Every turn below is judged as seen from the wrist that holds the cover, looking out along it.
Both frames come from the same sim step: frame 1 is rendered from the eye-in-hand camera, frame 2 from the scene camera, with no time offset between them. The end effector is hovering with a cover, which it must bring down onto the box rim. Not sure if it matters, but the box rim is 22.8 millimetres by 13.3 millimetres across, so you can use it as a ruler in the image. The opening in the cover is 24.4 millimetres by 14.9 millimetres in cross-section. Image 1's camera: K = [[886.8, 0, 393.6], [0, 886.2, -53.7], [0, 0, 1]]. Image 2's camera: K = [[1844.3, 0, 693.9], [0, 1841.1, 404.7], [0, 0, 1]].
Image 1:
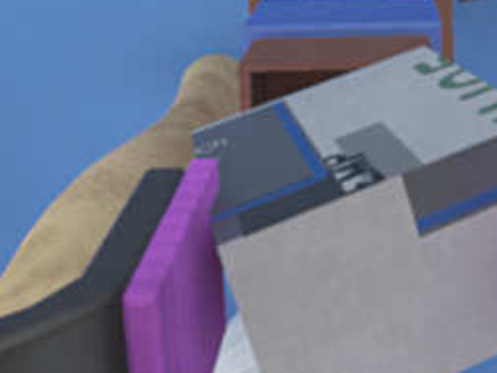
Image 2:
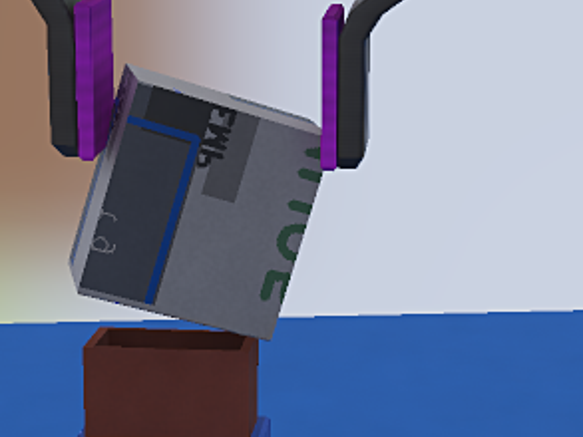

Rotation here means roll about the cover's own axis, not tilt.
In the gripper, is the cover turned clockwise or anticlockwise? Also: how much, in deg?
anticlockwise, 15 degrees

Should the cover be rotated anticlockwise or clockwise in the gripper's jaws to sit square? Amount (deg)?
clockwise, 15 degrees
